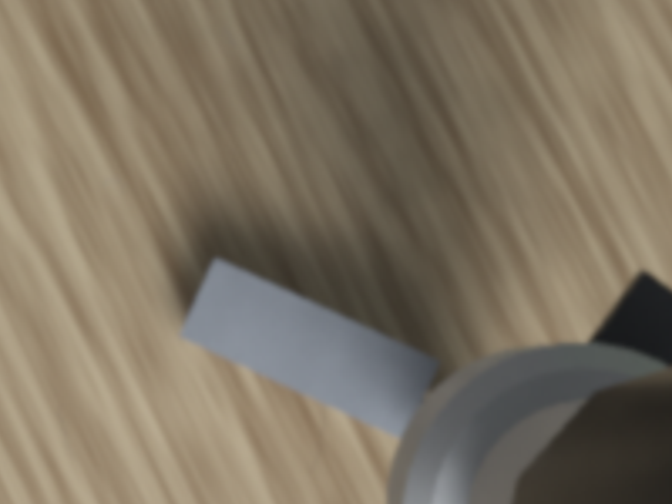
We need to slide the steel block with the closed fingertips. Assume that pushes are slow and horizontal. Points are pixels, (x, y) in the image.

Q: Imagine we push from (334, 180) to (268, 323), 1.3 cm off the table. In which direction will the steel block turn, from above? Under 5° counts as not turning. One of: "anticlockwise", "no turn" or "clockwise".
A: anticlockwise
